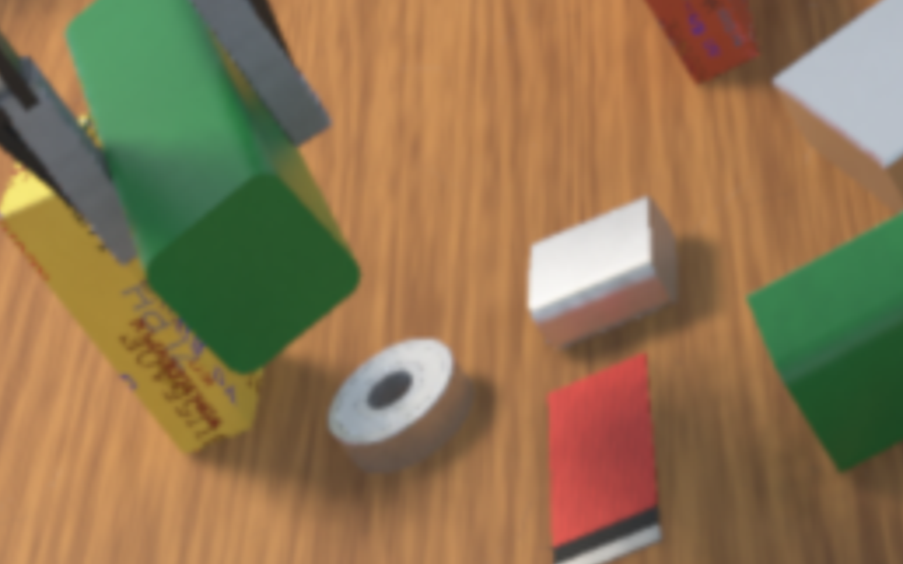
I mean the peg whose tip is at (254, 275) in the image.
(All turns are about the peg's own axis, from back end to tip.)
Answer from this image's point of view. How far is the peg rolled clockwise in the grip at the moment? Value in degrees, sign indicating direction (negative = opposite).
-6
